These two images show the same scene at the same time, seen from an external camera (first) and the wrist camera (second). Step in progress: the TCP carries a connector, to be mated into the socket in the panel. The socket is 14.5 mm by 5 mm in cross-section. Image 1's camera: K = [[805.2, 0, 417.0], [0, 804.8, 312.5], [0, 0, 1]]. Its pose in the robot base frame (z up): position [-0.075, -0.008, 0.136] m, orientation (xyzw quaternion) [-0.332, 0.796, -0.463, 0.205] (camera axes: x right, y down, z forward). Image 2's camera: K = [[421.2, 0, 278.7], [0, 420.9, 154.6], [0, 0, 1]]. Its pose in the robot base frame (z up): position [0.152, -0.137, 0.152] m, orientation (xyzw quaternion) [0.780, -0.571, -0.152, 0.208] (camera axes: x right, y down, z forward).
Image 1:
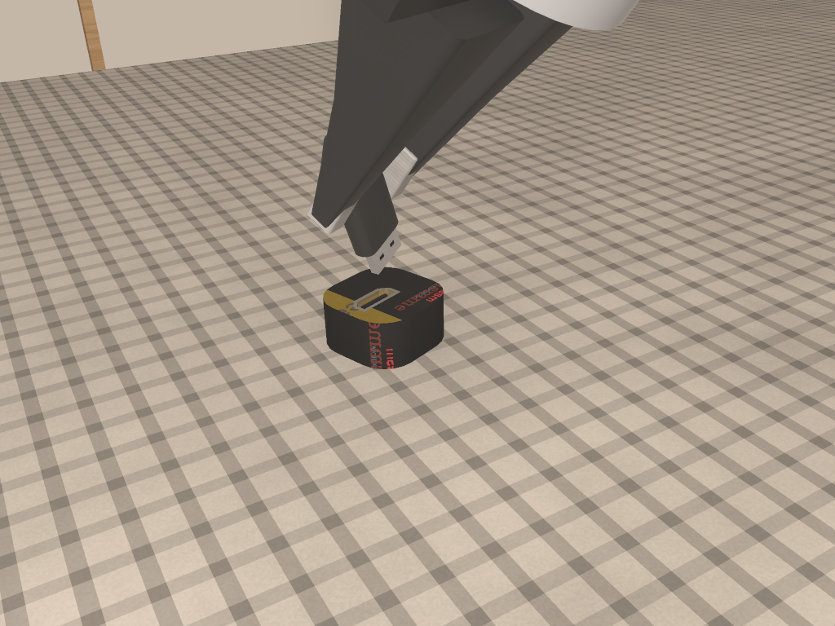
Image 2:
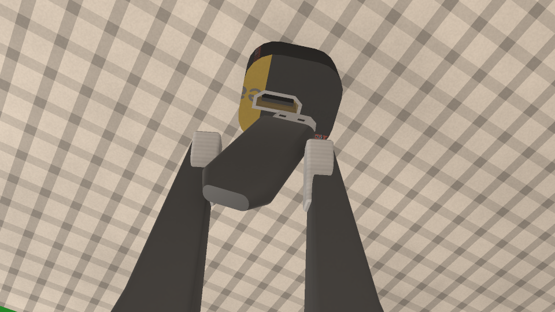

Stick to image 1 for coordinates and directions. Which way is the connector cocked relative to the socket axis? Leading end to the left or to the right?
Right

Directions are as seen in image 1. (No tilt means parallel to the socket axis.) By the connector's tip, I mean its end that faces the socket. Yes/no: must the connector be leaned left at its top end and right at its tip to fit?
no

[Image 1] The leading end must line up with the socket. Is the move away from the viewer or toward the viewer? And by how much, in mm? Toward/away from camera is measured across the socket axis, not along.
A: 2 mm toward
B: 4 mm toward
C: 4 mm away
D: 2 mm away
B

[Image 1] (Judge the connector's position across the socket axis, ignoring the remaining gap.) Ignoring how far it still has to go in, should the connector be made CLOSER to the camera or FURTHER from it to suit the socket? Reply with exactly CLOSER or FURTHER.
CLOSER

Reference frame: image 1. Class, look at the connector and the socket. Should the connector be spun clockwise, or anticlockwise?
clockwise

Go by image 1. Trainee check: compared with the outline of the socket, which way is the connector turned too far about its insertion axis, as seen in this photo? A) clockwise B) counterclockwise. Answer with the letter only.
B

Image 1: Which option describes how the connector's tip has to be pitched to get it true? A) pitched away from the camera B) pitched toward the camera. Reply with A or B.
B
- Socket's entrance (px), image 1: (374, 298)
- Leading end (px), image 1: (384, 258)
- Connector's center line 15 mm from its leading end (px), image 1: (372, 223)
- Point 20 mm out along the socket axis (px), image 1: (371, 240)
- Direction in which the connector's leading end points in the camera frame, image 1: [0.22, 0.67, 0.71]
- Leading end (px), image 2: (295, 119)
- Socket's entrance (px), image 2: (277, 102)
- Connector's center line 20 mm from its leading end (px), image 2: (272, 145)
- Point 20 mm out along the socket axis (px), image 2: (277, 128)
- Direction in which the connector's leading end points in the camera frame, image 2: [0.36, -0.43, 0.83]
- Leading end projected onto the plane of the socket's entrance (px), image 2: (294, 105)
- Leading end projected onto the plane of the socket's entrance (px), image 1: (385, 291)
